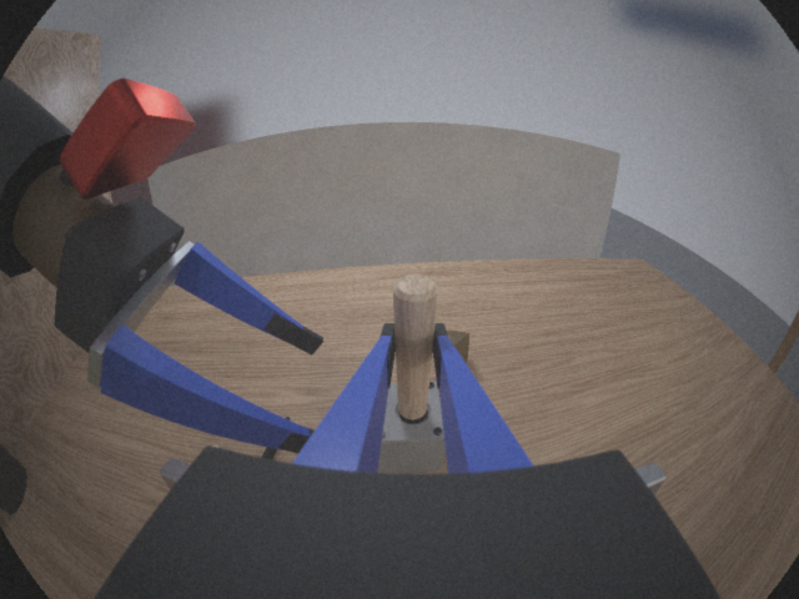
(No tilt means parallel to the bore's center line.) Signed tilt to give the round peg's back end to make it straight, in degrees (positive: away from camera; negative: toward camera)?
+6.9°
